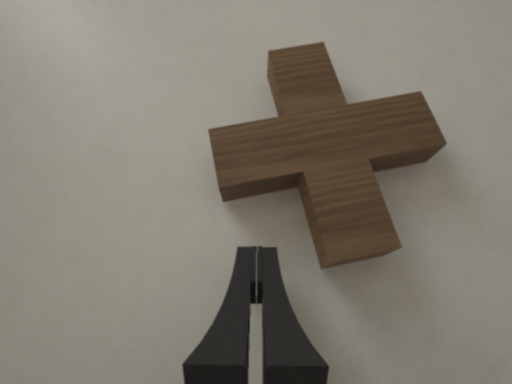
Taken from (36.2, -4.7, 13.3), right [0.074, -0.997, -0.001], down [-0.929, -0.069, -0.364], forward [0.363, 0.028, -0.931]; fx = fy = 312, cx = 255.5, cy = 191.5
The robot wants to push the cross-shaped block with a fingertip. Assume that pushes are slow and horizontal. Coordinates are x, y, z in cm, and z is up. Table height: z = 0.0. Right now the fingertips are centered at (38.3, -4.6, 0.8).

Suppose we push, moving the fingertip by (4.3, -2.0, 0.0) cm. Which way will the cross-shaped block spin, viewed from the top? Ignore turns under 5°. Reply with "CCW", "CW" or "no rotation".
no rotation

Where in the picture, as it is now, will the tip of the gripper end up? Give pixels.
(309, 163)

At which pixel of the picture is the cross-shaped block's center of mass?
(322, 146)

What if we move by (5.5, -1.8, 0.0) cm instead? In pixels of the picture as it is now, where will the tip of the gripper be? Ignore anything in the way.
(304, 139)
